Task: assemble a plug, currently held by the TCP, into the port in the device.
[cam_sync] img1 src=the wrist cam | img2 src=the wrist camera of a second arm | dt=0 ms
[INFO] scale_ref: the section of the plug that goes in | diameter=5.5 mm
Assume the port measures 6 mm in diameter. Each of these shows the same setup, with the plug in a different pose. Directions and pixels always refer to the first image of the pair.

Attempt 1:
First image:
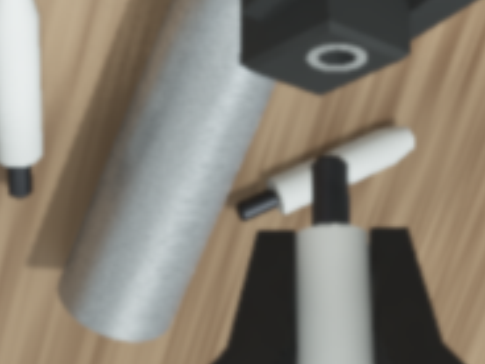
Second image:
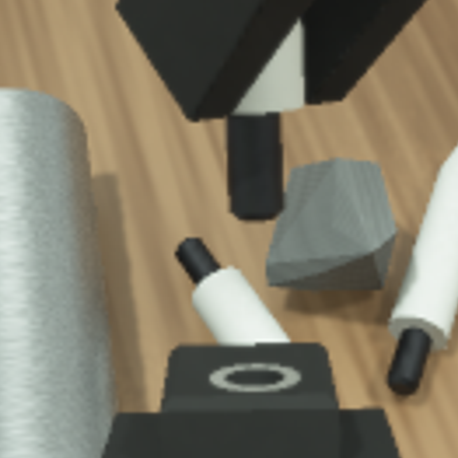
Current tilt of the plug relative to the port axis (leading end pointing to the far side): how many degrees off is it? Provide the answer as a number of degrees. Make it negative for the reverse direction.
-1
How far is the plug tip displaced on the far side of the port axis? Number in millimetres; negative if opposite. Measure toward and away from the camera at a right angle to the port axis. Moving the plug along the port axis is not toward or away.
0.7
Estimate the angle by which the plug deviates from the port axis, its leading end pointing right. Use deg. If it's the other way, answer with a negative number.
-1
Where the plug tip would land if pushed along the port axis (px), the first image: x=328, y=59

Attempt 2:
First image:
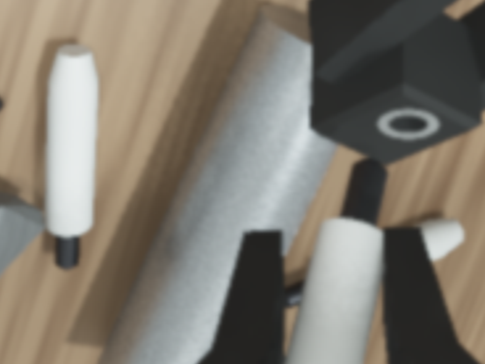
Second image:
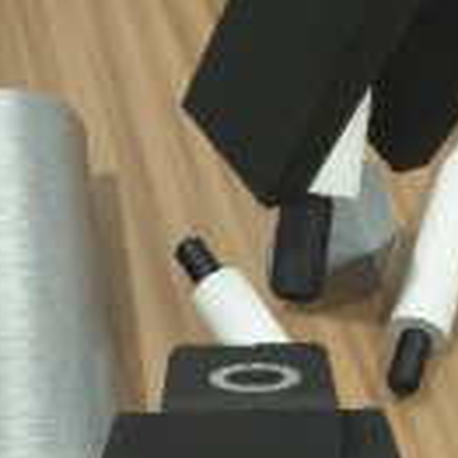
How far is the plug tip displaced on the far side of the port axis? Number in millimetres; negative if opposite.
-0.6
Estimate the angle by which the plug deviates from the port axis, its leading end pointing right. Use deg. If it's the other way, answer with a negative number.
12
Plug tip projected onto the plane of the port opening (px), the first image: x=372, y=121

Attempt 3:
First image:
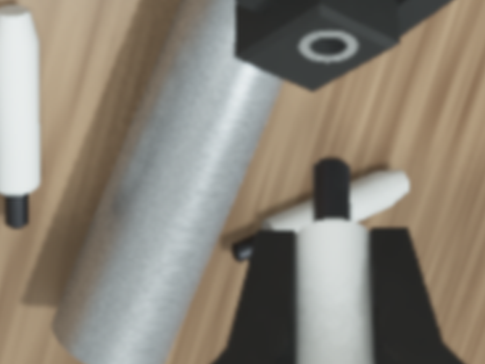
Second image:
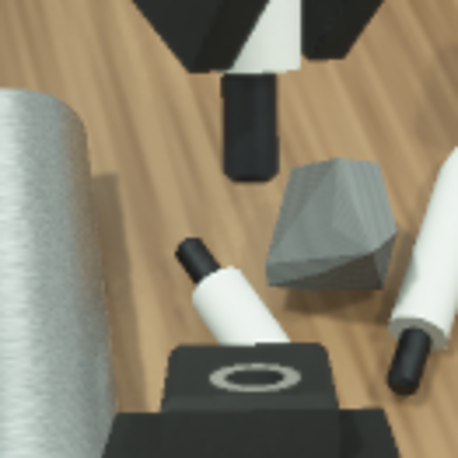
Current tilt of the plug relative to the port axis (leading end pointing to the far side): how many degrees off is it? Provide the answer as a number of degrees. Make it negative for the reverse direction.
0
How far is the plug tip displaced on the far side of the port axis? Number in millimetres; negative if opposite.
0.0
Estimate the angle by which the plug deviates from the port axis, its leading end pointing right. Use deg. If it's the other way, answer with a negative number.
0
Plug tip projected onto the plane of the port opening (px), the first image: x=328, y=46

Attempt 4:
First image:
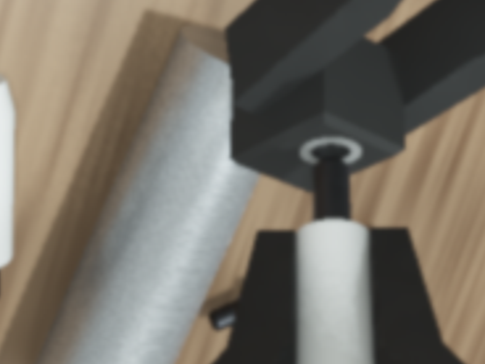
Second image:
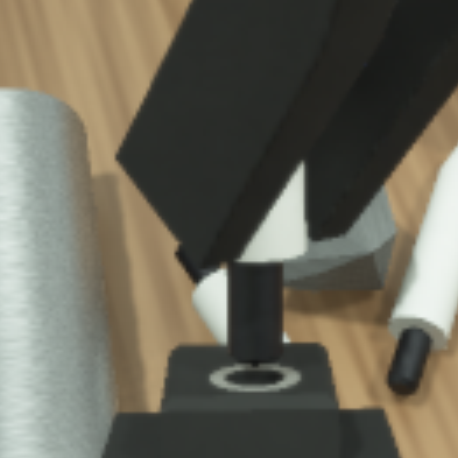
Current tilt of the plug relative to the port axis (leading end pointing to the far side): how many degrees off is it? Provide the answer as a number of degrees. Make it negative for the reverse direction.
0
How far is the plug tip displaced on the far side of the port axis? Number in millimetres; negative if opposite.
-0.2
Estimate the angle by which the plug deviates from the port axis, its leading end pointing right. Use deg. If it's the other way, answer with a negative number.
0
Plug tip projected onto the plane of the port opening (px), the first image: x=330, y=151

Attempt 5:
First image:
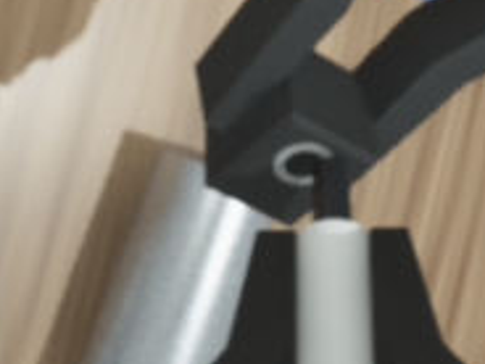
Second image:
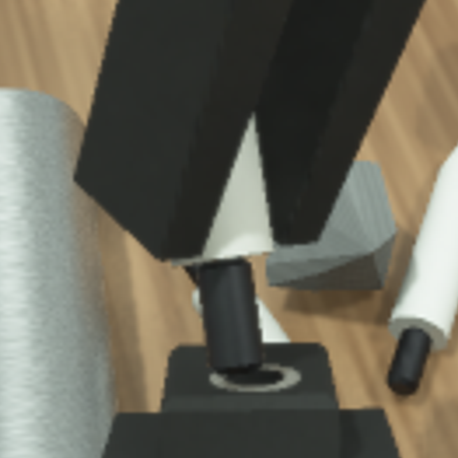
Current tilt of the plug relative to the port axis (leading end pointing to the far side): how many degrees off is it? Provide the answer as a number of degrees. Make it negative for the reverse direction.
-15
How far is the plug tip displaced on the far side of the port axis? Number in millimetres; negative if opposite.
-1.7
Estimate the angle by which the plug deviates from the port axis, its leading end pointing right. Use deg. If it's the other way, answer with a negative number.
4
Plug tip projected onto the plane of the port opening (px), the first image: x=329, y=153
